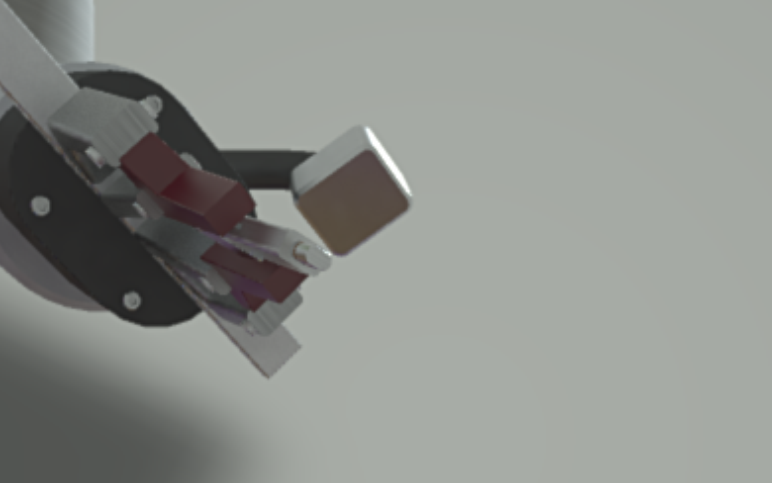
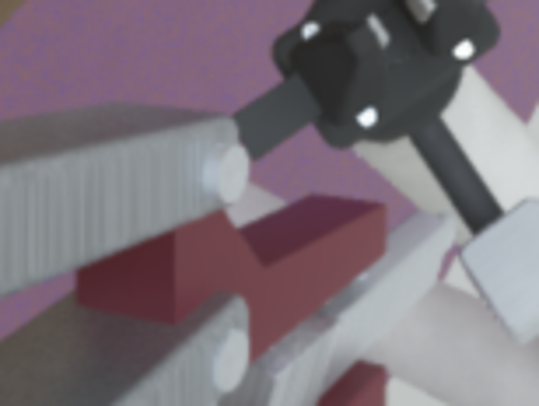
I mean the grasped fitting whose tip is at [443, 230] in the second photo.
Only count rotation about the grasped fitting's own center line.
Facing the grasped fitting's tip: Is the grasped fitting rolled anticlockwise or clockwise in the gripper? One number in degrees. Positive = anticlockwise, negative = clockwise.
18
